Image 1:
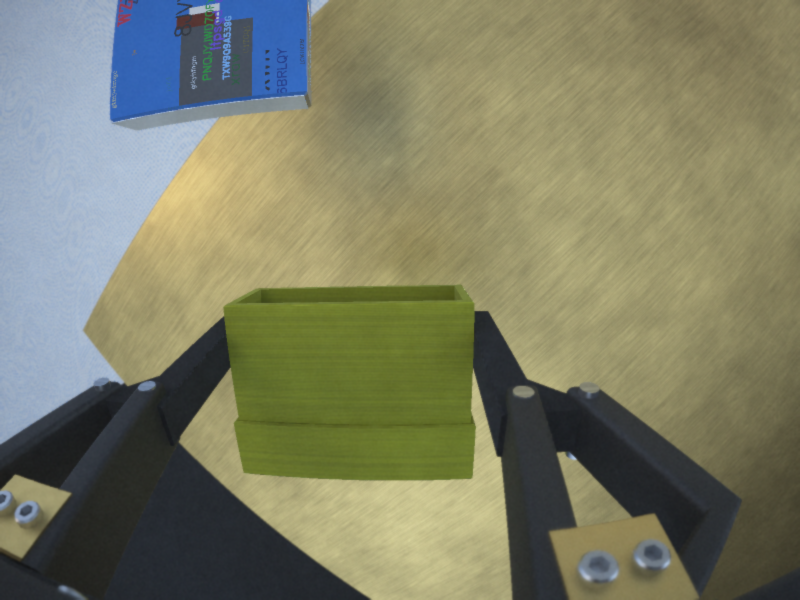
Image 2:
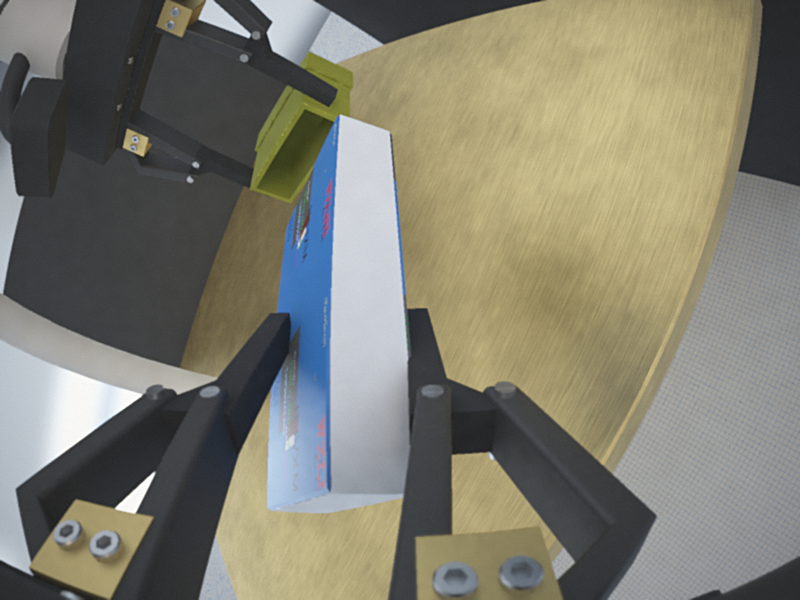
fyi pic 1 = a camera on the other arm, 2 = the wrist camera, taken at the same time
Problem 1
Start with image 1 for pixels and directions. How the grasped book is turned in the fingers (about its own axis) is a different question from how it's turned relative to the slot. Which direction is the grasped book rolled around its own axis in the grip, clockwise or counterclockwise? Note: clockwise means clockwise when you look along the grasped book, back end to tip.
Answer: Clockwise
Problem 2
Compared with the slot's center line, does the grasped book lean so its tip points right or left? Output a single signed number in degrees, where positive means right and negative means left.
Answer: 1
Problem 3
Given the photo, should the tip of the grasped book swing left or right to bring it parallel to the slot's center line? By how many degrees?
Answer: Left, 1°
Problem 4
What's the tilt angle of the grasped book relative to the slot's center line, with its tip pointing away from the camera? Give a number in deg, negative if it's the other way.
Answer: 2
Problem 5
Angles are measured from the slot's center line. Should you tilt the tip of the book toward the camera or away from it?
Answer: toward
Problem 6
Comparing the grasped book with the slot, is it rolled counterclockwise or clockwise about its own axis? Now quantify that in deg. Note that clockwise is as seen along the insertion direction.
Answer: Counterclockwise, 9°
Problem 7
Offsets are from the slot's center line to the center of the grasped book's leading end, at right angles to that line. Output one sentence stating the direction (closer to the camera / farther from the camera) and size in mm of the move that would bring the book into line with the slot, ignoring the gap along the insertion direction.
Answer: Move it 14.1 mm closer to the camera.
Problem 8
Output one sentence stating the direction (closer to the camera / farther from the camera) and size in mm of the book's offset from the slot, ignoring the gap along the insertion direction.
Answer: The book is 14.1 mm farther from the camera.
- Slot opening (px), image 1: [350, 294]
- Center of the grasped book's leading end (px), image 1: [211, 112]
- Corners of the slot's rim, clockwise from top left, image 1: [235, 303], [260, 289], [454, 286], [463, 300]
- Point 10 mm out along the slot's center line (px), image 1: [348, 262]
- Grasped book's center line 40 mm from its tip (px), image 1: [214, 7]
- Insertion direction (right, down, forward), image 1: [0.02, 0.98, 0.20]
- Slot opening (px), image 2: [295, 158]
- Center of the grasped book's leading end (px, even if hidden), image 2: [333, 183]
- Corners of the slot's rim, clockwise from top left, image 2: [304, 108], [342, 125], [289, 199], [255, 188]
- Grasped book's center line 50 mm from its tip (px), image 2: [328, 279]
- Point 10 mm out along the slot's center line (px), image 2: [294, 169]
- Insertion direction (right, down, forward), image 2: [-0.09, -0.86, 0.49]
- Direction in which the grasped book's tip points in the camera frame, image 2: [-0.06, -0.85, 0.52]
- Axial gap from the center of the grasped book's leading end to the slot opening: 62.9 mm
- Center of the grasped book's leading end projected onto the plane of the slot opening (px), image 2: [335, 102]
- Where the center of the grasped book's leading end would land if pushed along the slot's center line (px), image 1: [218, 296]
